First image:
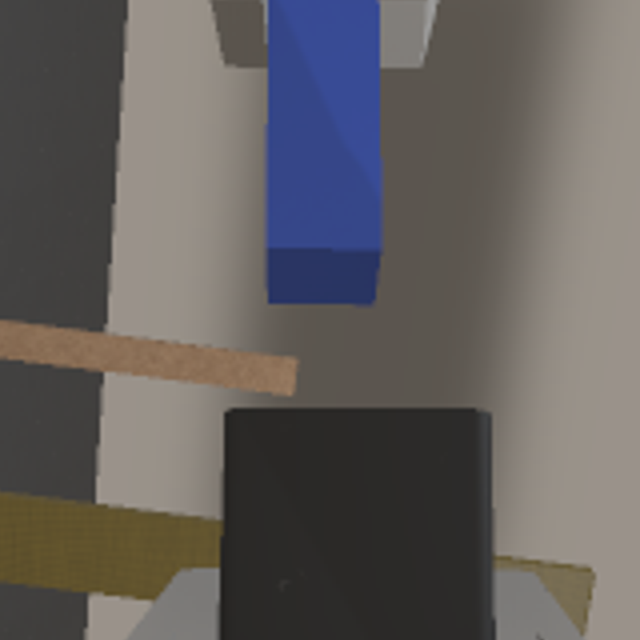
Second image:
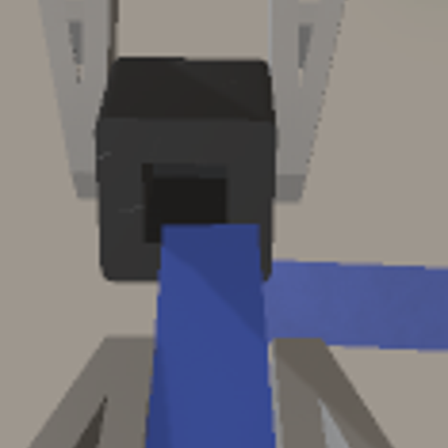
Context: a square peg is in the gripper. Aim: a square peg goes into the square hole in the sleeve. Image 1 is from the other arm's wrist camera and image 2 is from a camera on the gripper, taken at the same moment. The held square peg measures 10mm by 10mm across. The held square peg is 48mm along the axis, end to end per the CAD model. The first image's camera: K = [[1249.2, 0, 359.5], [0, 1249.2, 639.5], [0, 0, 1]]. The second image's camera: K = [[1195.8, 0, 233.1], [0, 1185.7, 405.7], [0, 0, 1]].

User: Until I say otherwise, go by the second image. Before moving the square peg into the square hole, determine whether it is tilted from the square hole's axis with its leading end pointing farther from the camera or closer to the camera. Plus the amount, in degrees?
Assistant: 0°

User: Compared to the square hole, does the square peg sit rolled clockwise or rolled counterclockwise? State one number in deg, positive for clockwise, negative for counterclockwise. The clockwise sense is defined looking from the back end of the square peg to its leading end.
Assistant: -3

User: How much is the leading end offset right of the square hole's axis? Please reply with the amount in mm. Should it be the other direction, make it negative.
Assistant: 3.3
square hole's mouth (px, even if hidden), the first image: [357, 456]
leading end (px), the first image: [322, 277]
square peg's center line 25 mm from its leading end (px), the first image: [322, 35]
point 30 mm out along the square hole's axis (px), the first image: [359, 149]
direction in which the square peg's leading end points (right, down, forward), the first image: [0.00, 0.98, -0.21]
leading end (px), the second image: [212, 267]
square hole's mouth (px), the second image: [186, 204]
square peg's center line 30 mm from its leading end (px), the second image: [212, 416]
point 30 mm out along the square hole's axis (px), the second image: [178, 322]
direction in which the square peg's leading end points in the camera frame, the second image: [-0.02, -0.54, 0.84]
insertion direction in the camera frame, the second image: [-0.01, -0.54, 0.84]
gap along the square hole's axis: 17.0 mm
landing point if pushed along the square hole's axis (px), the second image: [213, 205]
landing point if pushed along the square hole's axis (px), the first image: [320, 456]

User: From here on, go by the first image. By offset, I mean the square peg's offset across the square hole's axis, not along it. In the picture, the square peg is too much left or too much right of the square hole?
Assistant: Too much left
